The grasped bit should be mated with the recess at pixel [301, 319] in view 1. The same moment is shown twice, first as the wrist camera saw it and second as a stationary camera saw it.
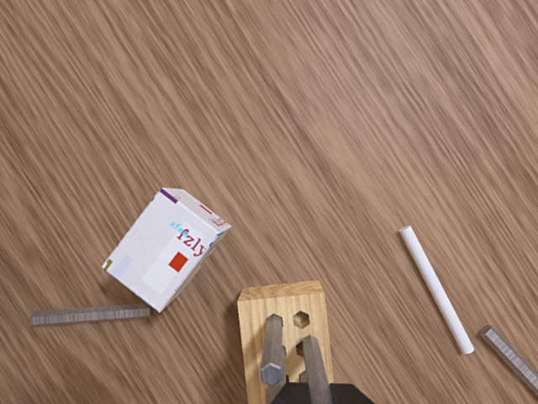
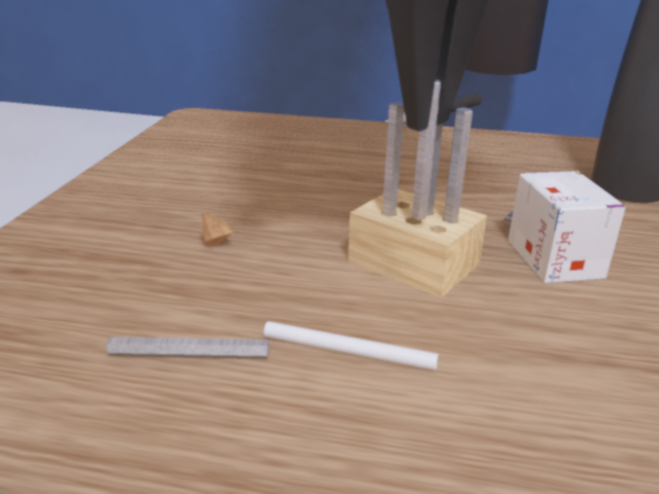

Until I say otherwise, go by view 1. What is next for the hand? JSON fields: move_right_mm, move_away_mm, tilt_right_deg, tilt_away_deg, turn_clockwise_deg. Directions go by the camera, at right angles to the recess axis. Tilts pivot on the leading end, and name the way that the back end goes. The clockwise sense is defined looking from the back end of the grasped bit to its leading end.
{"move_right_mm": -1.6, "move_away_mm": -7.0, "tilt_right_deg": 0, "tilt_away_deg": 0, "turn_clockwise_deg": -7}
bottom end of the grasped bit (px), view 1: (309, 342)
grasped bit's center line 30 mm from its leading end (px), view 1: (317, 384)
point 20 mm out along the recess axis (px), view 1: (304, 340)
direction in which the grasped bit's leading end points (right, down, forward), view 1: [0.02, -0.01, 1.00]
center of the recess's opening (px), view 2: (438, 229)
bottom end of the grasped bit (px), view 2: (419, 217)
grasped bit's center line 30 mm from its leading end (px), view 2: (427, 134)
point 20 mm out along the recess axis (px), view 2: (444, 175)
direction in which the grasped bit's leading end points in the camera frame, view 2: [-0.02, 0.88, 0.48]
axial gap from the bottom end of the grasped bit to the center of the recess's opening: 3 mm
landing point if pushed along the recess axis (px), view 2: (418, 225)
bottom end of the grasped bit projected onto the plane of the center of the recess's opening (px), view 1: (309, 339)
